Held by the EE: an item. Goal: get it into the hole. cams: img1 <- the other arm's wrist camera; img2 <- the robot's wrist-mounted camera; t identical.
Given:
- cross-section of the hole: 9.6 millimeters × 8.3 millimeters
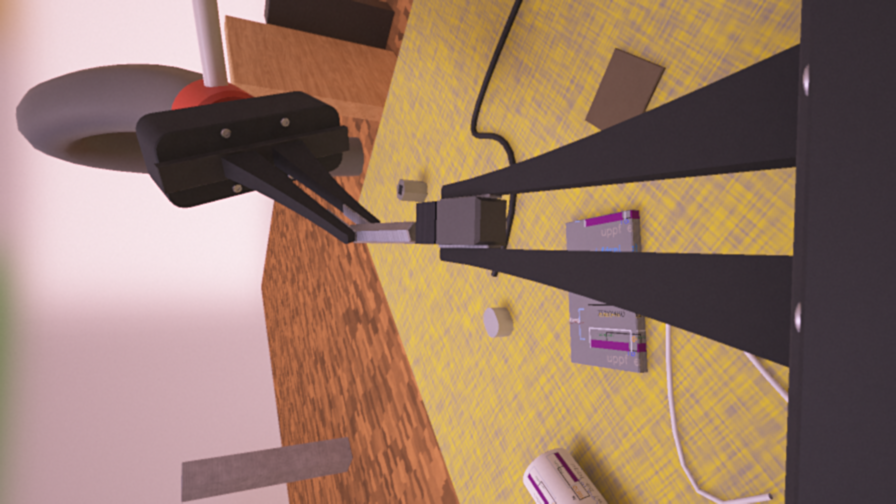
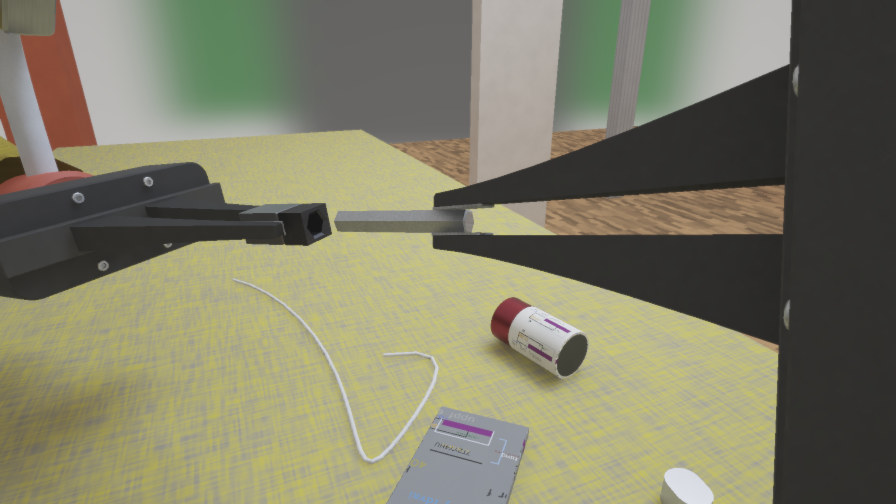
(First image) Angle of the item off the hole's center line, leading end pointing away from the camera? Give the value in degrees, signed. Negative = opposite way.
0
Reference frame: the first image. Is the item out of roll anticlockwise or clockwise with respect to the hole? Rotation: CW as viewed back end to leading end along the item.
clockwise
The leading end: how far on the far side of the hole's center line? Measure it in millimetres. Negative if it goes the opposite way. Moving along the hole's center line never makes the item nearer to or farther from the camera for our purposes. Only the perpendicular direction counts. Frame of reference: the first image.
0
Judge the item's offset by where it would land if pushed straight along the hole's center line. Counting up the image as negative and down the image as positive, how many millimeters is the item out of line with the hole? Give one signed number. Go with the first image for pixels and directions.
+3 mm
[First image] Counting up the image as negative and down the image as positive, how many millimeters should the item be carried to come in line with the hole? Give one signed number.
-3 mm
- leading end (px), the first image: [416, 232]
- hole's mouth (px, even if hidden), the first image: [430, 224]
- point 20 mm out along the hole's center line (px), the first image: [401, 225]
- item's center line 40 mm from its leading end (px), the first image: [366, 233]
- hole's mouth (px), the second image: [317, 223]
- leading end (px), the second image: [340, 221]
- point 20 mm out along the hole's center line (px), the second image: [359, 224]
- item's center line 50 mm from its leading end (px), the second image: [458, 221]
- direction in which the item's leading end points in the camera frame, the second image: [-0.89, -0.03, 0.45]
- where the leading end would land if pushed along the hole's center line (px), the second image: [321, 221]
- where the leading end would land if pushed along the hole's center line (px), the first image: [430, 232]
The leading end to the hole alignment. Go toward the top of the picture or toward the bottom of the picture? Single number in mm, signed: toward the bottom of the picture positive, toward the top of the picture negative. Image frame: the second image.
1
